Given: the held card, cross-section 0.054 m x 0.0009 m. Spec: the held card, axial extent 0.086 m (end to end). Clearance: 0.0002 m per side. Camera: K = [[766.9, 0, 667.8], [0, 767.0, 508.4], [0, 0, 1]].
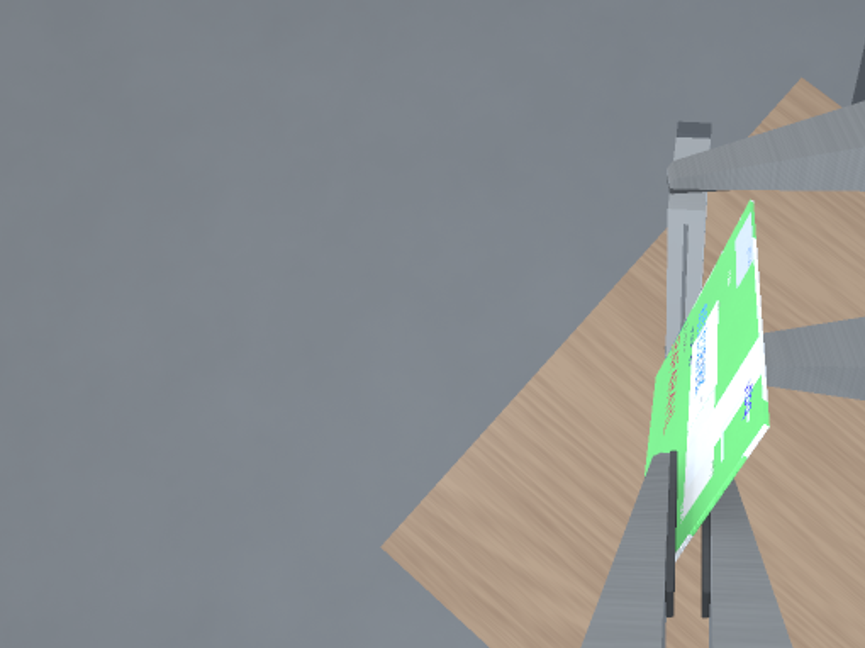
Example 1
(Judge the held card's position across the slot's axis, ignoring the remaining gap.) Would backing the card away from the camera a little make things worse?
No
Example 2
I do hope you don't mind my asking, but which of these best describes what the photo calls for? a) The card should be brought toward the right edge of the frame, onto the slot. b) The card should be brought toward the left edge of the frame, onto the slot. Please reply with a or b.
b
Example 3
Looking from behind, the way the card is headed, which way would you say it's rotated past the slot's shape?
Clockwise.
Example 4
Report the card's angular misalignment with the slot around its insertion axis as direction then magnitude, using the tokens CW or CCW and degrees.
CW 23
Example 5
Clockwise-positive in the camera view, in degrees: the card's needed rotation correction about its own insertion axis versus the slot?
-23°
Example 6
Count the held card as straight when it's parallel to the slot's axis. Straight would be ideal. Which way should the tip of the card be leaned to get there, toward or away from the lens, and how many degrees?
Toward the lens, 12°
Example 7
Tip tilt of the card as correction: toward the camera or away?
As correction, the tip should be tilted 12° toward the camera.
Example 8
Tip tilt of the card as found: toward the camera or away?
As found, the tip is tilted 12° away from the camera.
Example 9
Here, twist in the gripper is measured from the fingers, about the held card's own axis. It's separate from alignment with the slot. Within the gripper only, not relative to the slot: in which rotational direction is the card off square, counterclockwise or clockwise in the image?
Clockwise
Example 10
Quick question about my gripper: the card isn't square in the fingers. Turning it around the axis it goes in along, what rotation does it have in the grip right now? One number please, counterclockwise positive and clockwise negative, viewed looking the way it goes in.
-25°
